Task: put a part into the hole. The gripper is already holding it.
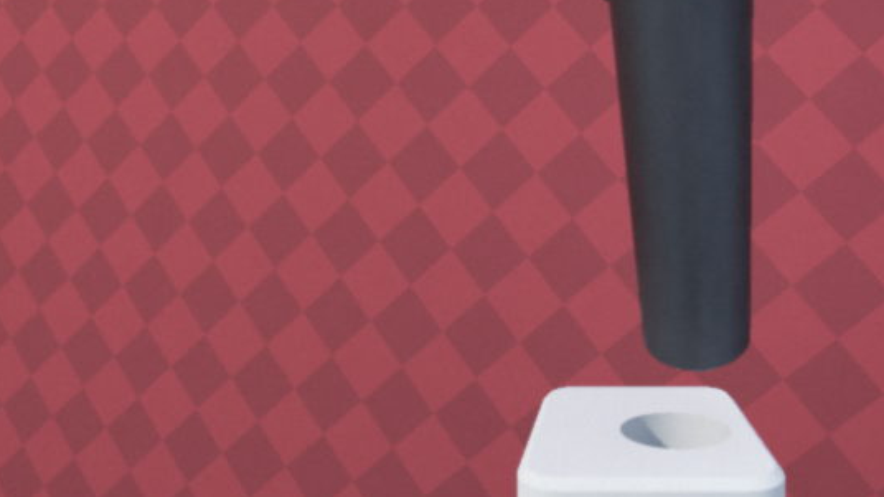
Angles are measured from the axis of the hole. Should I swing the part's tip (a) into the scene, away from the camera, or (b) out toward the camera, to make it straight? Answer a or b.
b

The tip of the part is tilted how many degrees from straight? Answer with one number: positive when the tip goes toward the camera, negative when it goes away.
-29.0°

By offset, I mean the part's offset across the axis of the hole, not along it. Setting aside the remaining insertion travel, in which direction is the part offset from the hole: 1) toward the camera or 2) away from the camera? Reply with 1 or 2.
1

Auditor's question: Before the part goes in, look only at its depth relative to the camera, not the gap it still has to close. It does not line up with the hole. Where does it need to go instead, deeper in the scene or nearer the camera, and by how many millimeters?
Deeper in the scene, 3.4 mm

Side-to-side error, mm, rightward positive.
3.0 mm

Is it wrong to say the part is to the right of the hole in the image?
No

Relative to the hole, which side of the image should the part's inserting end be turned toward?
Left

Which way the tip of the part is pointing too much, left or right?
It points too much to the right.

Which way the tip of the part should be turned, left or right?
It should be turned to the left.
